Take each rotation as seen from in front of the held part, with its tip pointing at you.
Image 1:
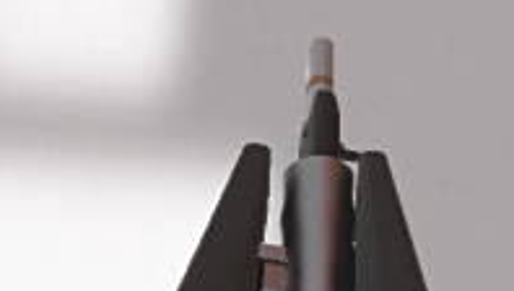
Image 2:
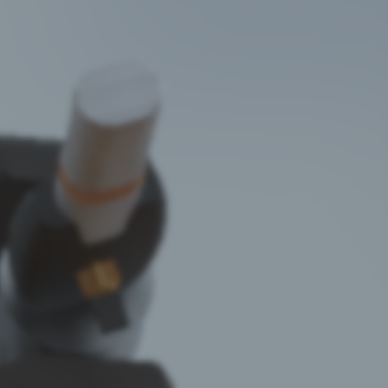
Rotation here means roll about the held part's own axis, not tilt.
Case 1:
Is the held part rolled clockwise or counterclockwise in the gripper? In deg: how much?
counterclockwise, 15°
